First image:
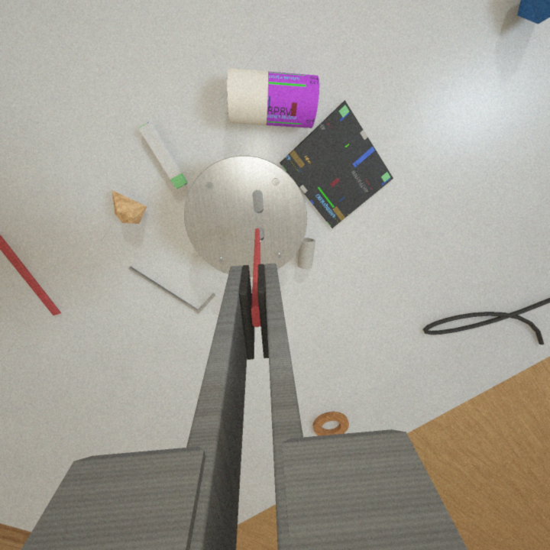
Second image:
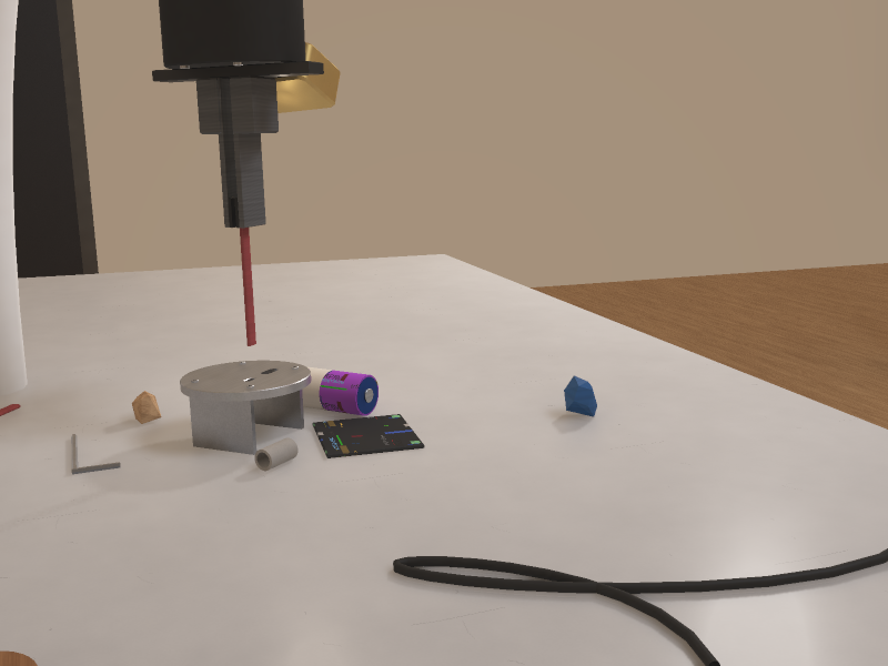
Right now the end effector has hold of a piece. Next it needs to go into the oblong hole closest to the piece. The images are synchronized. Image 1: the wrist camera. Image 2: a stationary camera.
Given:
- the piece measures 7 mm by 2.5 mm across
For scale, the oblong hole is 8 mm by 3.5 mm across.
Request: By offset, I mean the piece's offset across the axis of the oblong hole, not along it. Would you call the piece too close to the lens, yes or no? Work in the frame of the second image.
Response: No
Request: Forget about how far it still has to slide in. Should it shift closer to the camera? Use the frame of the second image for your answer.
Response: Yes
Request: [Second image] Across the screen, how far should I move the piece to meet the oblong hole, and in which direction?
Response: 2 mm to the left
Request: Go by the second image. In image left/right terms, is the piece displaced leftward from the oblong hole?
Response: No
